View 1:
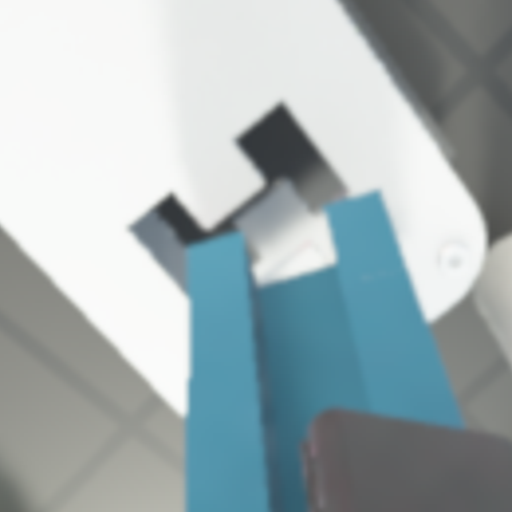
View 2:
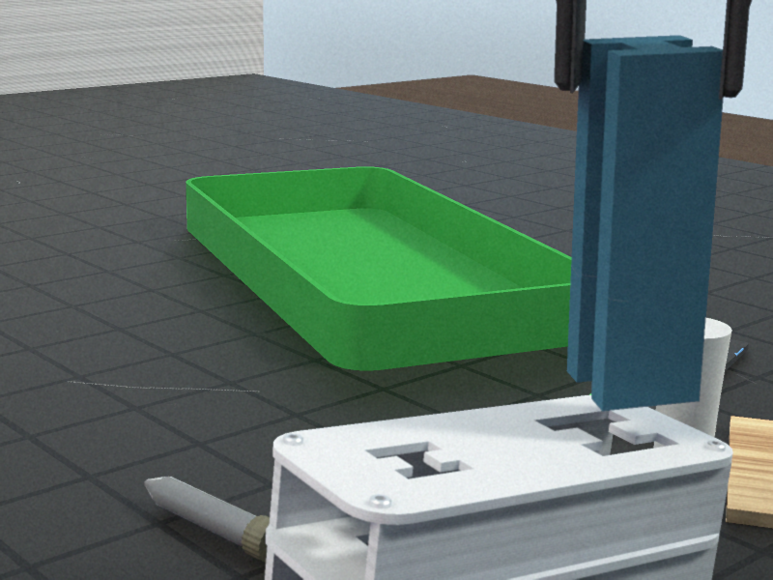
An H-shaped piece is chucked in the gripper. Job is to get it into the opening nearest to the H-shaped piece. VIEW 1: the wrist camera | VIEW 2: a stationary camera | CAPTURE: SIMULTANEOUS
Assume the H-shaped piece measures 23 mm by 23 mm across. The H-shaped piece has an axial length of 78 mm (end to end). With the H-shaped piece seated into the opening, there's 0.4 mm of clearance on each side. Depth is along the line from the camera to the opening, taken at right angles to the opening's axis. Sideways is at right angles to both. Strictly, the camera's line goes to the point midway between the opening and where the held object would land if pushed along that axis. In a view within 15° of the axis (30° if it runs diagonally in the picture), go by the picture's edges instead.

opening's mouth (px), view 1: (260, 237)
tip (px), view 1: (308, 310)
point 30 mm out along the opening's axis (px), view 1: (302, 357)
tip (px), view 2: (631, 385)
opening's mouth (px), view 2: (606, 431)
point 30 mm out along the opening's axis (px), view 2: (624, 305)
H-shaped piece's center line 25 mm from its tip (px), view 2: (637, 283)
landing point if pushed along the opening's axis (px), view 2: (624, 428)
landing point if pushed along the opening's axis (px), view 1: (293, 271)
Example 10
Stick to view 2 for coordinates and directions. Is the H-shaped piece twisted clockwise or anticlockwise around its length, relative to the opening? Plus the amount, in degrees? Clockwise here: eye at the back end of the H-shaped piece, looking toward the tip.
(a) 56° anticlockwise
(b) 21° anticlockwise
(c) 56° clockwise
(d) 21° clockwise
d
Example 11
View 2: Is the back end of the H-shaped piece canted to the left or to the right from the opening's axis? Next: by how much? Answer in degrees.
5° left
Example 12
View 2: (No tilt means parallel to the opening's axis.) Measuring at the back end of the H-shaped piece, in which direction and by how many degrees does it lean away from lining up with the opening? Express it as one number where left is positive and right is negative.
+5°
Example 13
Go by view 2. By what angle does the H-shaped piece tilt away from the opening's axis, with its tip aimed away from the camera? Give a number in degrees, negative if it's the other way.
7
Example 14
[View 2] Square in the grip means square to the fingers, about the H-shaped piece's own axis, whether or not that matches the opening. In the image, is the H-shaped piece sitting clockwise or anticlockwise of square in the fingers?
anticlockwise
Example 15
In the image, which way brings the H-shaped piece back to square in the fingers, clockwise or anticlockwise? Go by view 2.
clockwise
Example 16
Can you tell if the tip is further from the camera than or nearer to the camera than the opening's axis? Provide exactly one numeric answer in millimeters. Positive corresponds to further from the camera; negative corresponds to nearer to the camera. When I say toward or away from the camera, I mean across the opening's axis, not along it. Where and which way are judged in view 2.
4.9
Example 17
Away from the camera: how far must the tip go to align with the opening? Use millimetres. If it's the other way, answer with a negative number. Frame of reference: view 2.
-4.9
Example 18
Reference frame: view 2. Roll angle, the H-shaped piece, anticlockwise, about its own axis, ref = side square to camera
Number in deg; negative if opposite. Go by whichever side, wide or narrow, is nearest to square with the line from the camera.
24
